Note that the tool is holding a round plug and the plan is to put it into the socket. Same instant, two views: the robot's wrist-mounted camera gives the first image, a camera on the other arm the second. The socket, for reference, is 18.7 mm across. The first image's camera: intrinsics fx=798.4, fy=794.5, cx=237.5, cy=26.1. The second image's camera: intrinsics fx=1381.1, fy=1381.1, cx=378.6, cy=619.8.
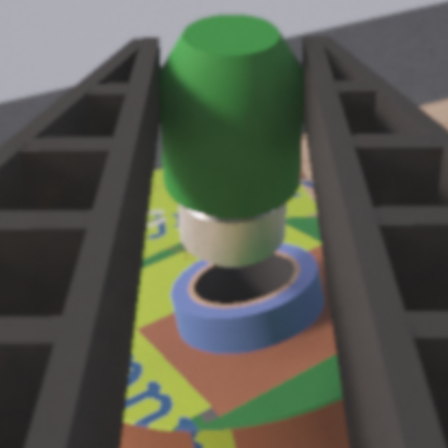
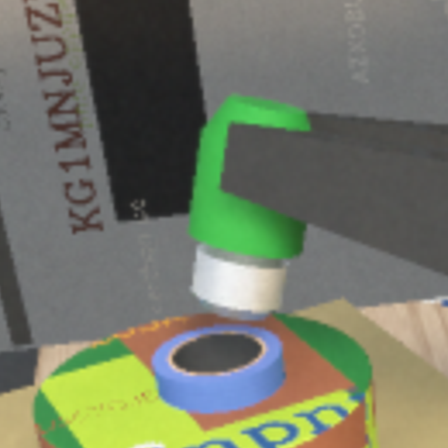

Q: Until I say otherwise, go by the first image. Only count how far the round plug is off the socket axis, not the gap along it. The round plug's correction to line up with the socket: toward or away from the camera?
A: Away

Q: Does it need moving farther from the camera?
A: Yes.

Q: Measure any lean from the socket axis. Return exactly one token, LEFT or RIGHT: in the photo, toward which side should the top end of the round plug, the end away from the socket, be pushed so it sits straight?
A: LEFT

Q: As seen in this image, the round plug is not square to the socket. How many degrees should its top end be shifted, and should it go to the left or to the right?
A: 9.2 degrees, to the left

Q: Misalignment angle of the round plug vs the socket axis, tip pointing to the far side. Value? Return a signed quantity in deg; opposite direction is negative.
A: 16.5
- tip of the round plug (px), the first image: [233, 242]
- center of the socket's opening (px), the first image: [243, 277]
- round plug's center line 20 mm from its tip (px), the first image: [232, 144]
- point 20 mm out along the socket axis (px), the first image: [221, 174]
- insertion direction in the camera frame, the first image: [0.20, 0.97, 0.16]
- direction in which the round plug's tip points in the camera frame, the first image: [0.00, 0.91, 0.42]
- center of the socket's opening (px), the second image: [217, 353]
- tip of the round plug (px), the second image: [234, 310]
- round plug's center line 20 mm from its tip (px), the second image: [250, 211]
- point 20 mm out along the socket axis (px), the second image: [202, 261]
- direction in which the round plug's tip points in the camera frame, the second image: [-0.20, 0.88, 0.44]
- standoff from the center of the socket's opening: 9.2 mm
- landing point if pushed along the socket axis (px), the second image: [240, 352]
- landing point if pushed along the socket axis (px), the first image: [243, 290]

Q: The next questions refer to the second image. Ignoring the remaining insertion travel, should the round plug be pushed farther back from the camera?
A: Yes.

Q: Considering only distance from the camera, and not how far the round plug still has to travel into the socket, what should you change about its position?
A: Move it farther from the camera
